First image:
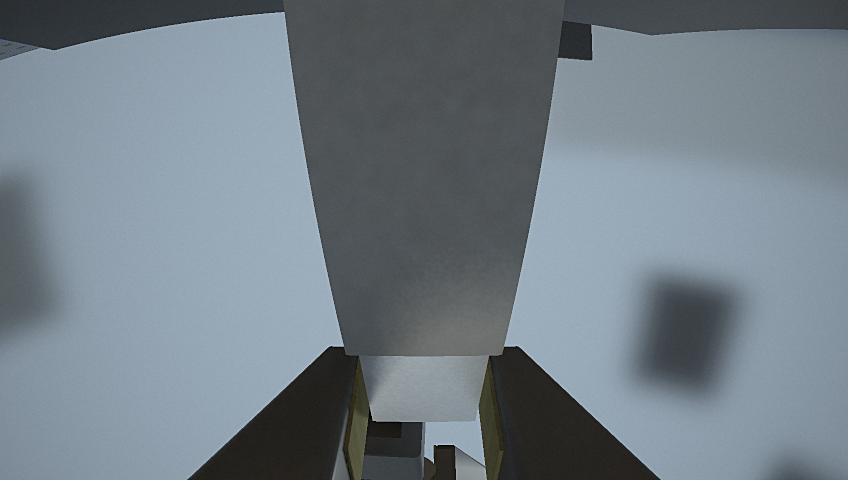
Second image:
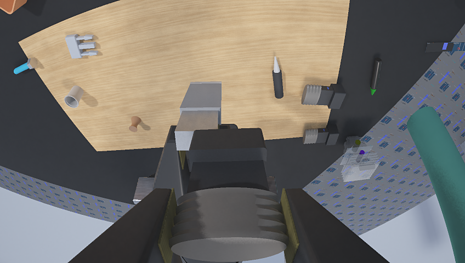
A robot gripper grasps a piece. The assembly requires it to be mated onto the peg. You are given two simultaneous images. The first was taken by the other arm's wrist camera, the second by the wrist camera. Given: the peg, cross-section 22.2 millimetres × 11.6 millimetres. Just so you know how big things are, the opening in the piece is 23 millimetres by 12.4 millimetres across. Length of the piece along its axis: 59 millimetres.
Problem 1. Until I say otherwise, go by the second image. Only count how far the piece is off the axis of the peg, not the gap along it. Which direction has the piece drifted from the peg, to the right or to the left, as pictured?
It has drifted to the right.
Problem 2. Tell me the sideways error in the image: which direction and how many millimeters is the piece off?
Right, 16 mm
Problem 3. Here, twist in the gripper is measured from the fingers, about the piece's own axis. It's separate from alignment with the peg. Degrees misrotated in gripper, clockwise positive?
-2°
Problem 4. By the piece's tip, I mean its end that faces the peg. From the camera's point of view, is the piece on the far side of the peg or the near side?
The near side
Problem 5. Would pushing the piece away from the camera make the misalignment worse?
No
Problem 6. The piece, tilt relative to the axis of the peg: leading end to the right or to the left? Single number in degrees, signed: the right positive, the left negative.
1
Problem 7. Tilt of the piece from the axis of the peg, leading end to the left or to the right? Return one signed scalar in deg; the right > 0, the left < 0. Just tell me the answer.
1
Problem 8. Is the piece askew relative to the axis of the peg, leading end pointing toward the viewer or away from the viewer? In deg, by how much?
Toward, 1°
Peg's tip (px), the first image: (424,398)
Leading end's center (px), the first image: (355,412)
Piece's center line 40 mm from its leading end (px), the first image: (374,469)
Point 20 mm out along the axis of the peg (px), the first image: (424,434)
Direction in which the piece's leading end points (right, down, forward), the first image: [-0.03, -0.76, -0.65]
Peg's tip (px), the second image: (196,141)
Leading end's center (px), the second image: (228,148)
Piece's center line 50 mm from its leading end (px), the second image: (228,227)
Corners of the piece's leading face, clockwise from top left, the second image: (193,129), (261,127), (260,165), (197,167)
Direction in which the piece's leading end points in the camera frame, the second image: [-0.01, -0.47, 0.88]
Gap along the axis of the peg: 8 mm
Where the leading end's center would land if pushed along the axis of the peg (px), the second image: (228,140)
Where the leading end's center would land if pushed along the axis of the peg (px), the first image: (350,396)
